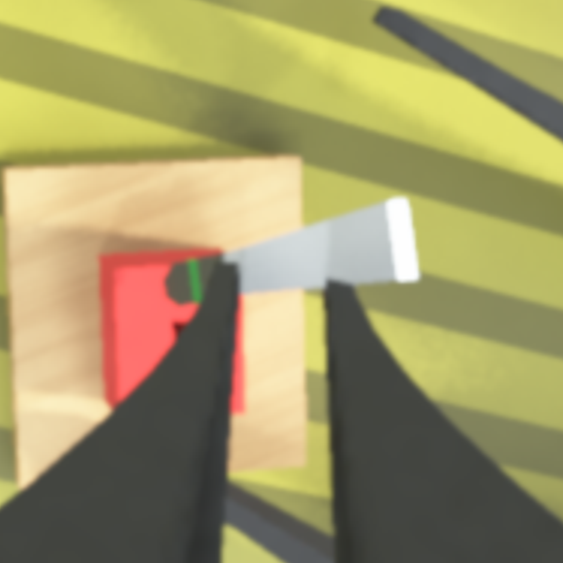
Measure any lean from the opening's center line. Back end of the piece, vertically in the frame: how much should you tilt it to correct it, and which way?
14°, down
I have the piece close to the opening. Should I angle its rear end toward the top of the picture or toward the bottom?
Bottom
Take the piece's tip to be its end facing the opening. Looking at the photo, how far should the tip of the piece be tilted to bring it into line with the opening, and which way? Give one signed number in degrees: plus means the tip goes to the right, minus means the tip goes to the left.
27°
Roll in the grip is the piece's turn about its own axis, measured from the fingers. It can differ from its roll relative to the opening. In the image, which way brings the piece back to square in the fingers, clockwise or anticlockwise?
clockwise
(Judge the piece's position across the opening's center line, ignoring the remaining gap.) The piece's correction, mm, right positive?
2.4 mm
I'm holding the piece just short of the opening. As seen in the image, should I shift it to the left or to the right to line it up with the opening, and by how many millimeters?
To the right, 2.4 mm
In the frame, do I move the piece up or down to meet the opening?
down
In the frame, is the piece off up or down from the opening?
up
